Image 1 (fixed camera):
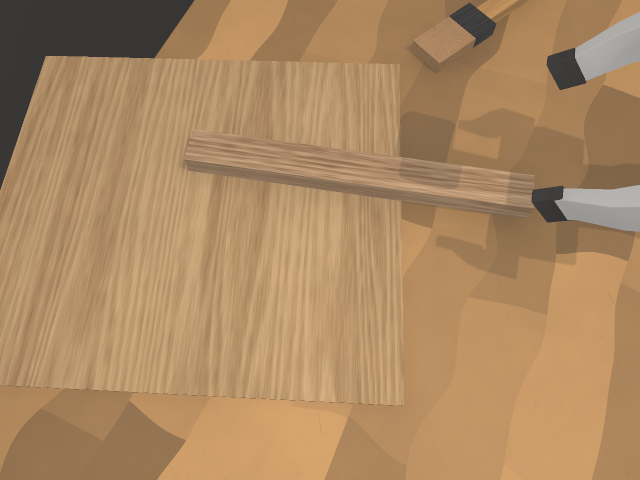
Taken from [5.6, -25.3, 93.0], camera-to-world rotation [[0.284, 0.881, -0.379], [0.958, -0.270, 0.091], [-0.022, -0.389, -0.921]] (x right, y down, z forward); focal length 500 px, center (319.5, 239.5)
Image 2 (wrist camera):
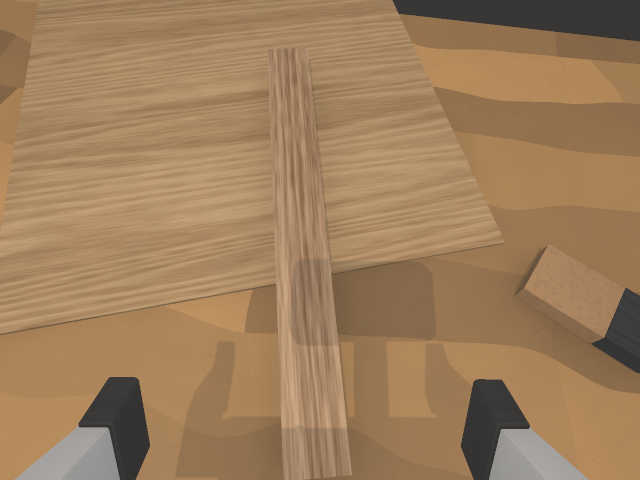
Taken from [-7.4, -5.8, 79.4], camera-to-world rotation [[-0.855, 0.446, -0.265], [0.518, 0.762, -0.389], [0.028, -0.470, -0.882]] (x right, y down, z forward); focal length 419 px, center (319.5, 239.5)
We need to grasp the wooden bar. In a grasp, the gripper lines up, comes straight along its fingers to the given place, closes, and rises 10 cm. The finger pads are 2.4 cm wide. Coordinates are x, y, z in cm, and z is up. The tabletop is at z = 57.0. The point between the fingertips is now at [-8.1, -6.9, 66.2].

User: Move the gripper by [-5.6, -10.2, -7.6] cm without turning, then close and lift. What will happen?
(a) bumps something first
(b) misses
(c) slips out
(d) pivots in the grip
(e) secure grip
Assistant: e
